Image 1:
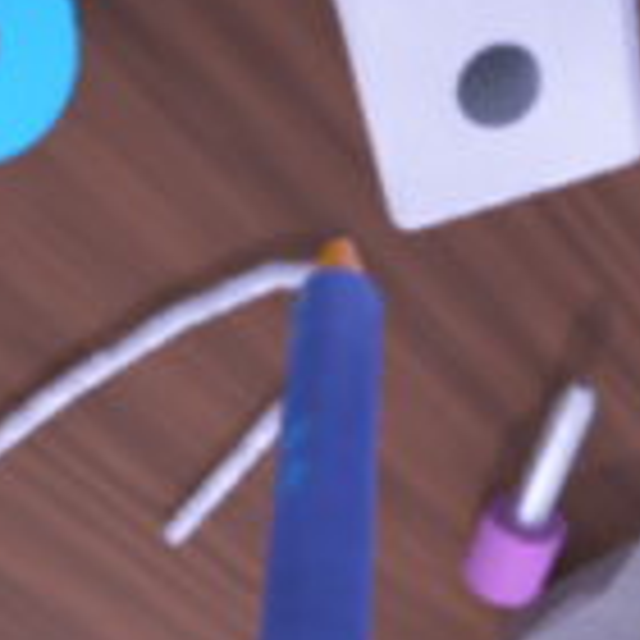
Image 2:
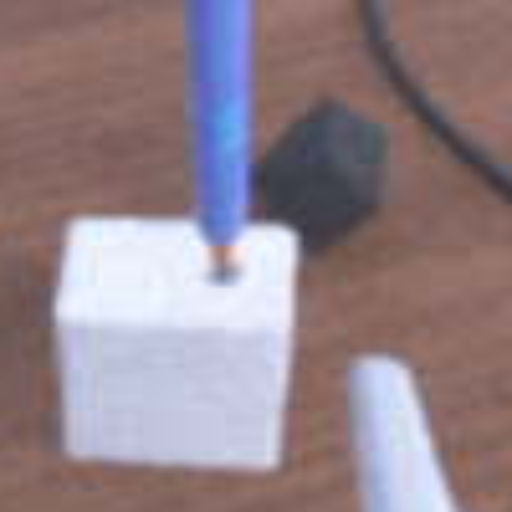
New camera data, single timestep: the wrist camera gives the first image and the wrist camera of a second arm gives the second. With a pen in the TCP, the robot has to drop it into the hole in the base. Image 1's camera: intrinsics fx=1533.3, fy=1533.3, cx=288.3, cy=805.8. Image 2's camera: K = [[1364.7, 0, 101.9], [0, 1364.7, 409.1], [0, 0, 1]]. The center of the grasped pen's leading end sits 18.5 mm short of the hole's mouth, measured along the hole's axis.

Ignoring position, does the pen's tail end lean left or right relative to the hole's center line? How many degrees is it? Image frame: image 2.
left, 3°
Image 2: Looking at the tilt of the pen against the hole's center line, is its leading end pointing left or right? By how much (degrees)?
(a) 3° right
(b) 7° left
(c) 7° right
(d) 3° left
a
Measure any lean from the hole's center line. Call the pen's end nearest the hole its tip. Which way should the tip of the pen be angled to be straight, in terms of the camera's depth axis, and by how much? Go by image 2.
Toward the camera, 8°
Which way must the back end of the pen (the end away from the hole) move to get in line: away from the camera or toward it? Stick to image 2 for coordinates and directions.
Away from the camera
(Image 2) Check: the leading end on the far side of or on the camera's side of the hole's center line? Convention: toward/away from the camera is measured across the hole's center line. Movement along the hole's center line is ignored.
camera's side
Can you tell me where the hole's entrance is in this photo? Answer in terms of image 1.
[499, 86]
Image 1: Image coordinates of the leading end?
[341, 231]
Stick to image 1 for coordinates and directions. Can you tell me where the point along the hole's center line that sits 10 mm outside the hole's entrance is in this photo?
[515, 130]
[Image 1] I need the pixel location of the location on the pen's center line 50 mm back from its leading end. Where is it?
[320, 536]
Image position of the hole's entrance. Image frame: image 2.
[221, 270]
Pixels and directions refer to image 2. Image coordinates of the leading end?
[222, 275]
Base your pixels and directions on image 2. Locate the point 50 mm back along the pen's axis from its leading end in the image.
[217, 85]
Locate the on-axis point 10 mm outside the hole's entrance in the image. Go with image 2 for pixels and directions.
[223, 235]
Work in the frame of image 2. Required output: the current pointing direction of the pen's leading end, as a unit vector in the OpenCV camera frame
[0.09, 0.54, 0.84]
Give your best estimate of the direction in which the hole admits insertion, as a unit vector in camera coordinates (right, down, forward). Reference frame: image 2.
[0.03, 0.65, 0.76]
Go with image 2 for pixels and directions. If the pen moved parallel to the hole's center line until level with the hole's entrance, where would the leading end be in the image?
[218, 341]
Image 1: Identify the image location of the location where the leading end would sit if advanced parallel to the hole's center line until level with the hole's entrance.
[324, 144]
